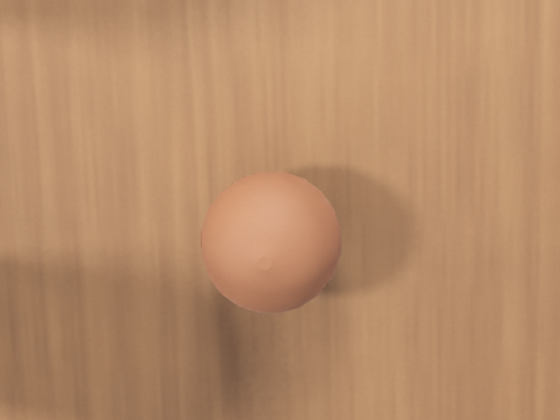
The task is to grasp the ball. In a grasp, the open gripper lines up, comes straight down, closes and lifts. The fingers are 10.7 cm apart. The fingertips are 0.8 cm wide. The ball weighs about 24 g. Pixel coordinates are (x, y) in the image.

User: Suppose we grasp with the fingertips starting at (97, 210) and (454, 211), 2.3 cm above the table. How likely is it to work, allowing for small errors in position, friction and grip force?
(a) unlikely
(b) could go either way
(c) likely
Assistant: b
